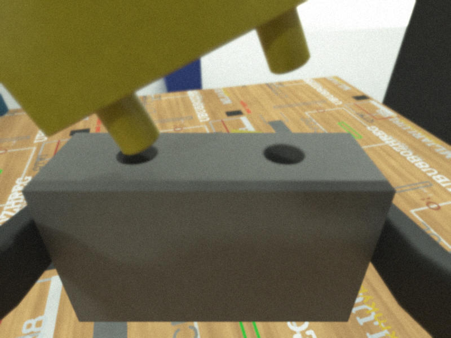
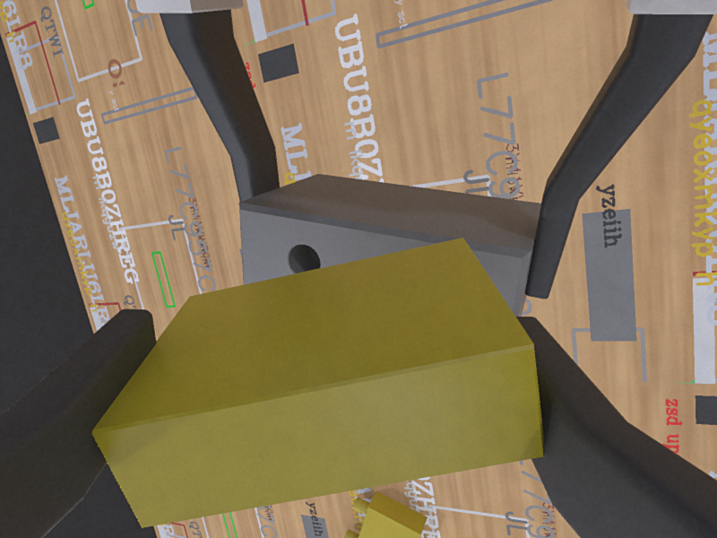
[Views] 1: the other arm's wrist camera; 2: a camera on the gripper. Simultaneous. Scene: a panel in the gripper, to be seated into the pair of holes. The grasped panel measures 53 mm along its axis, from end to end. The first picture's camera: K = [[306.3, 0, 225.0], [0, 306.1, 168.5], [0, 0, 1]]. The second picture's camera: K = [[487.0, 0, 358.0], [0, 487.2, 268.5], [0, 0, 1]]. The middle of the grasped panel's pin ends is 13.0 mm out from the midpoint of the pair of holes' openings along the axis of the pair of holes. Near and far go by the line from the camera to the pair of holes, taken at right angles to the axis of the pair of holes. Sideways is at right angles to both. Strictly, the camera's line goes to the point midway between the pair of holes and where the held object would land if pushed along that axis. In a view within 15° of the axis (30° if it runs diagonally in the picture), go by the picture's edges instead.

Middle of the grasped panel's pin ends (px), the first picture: [217, 104]
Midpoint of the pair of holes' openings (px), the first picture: [210, 153]
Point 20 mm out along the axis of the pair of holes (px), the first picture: [207, 67]
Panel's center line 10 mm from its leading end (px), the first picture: [195, 59]
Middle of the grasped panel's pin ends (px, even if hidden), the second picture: [336, 283]
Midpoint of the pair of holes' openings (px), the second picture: [364, 274]
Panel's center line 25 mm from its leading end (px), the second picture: [331, 337]
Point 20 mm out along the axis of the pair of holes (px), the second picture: [329, 305]
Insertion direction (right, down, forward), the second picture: [0.39, -0.34, 0.86]
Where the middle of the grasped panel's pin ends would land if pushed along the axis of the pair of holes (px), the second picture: [358, 264]
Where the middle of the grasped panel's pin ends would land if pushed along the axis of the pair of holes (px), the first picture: [217, 158]
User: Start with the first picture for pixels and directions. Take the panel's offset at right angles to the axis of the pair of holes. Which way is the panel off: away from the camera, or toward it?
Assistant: toward
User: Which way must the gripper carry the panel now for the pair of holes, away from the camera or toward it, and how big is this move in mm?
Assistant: Away from the camera, 2.3 mm.
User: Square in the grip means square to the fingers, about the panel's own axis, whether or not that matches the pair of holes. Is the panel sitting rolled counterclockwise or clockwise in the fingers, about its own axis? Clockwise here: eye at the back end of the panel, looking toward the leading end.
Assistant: Counterclockwise
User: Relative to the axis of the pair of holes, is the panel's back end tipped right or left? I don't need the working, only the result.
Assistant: Left
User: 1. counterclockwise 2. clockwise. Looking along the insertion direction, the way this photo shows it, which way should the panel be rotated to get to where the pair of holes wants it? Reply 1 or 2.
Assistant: 2
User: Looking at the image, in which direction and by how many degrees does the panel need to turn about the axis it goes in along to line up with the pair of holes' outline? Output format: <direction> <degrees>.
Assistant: clockwise 15
